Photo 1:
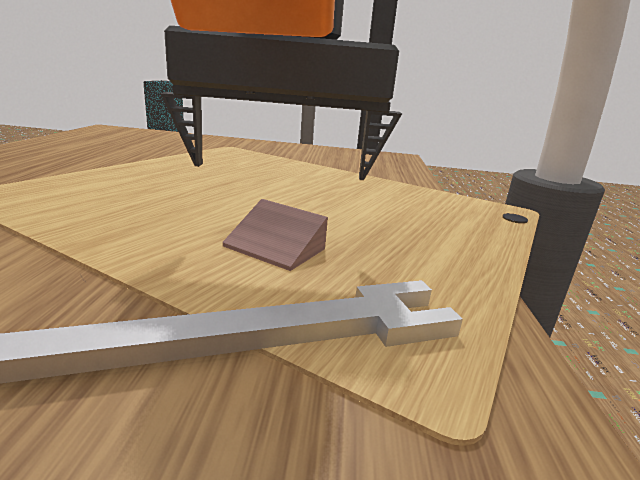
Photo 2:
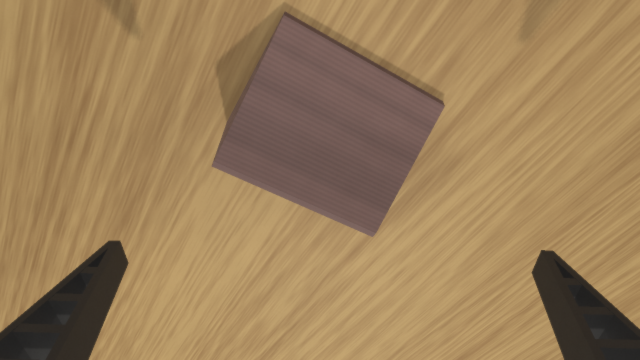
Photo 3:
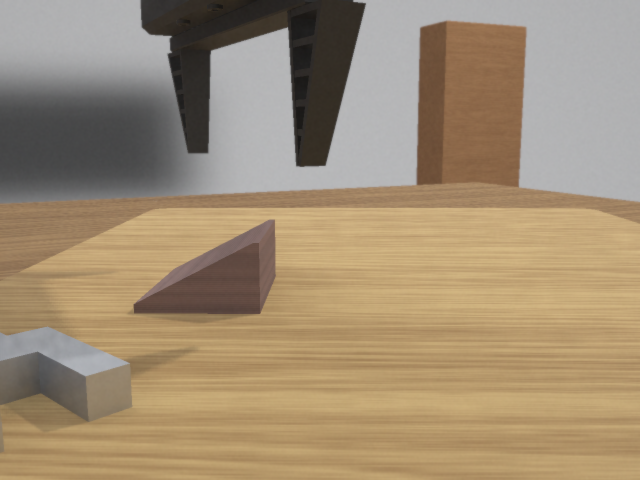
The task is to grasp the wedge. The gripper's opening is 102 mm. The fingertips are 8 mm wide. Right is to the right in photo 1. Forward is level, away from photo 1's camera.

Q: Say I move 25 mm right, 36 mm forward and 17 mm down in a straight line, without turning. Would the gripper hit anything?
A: No.
